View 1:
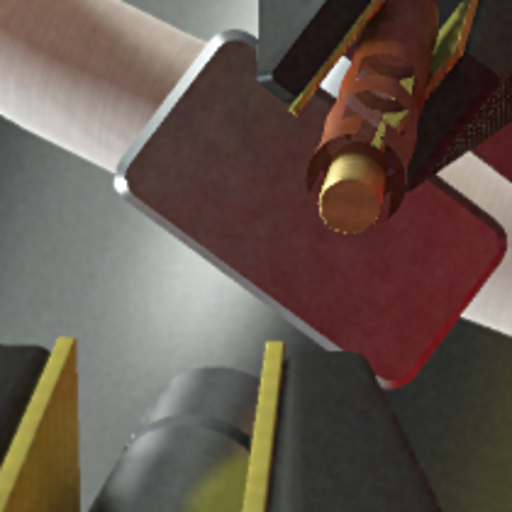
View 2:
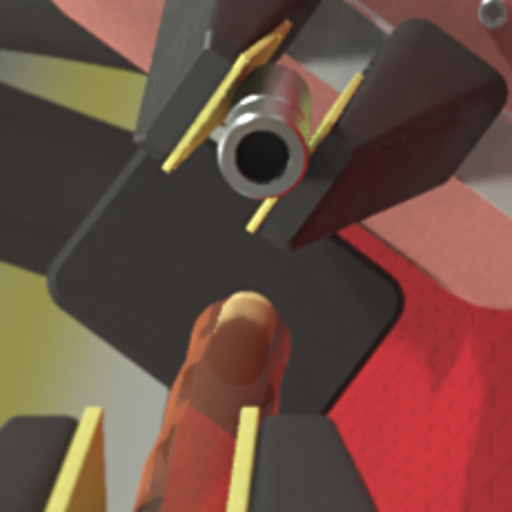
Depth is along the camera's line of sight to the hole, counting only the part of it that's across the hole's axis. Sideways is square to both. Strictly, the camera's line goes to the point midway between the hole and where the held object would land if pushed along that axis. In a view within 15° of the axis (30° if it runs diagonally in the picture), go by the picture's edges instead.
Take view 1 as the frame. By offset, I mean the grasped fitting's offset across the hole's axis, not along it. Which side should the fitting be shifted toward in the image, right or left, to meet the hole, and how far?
Left, 1.3 mm

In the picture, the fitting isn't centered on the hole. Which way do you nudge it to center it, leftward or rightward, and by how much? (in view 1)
Leftward, 1.3 mm

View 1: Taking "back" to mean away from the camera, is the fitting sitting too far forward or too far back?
too far forward

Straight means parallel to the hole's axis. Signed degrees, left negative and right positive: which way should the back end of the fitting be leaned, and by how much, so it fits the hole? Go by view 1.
+3°

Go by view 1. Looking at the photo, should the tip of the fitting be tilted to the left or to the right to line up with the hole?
To the left.

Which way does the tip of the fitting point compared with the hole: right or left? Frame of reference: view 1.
Right
